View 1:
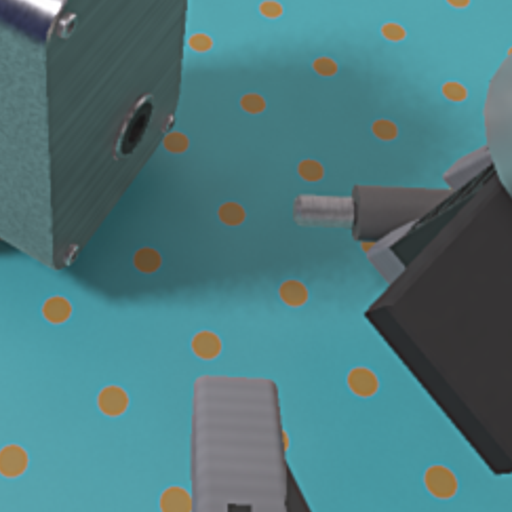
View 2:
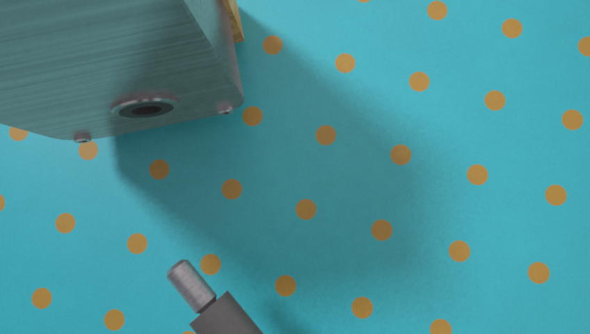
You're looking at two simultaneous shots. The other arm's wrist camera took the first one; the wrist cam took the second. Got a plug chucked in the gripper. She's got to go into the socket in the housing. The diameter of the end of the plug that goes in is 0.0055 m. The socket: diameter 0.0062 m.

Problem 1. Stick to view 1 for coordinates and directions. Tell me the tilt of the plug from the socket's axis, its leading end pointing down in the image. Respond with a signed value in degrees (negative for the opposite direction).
25

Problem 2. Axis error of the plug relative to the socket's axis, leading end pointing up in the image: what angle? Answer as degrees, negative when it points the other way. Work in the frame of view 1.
-25

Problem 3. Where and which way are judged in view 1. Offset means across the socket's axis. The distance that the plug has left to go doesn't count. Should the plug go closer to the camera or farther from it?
Closer

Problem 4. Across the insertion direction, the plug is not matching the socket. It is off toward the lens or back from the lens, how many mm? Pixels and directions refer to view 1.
Back from the lens, 1 mm.

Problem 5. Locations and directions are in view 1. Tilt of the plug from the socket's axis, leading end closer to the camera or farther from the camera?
Closer

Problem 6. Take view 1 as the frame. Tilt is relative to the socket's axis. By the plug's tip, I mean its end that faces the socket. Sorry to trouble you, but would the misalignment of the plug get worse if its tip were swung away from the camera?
No

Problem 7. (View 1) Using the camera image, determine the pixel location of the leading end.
(294, 209)

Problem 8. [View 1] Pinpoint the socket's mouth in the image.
(136, 128)

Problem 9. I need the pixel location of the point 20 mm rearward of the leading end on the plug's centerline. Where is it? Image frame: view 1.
(405, 215)

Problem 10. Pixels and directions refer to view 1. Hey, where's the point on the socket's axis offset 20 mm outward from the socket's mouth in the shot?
(228, 176)

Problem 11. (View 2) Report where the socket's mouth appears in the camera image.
(146, 110)

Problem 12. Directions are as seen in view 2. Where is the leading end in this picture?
(174, 265)

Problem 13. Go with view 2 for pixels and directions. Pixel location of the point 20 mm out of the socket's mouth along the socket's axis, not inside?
(161, 202)

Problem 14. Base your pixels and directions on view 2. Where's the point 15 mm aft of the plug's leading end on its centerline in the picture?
(221, 322)

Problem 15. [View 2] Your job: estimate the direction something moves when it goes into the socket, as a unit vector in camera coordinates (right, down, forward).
[-0.19, -0.98, 0.10]

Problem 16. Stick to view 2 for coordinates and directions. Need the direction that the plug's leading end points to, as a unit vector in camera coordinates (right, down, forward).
[-0.66, -0.75, 0.10]

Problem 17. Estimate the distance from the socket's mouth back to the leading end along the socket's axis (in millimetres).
33 mm

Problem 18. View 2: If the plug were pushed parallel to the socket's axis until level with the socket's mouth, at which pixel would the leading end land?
(149, 110)

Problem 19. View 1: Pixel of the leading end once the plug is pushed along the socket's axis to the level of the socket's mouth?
(138, 127)

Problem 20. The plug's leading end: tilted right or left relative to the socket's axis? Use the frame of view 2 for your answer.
Left
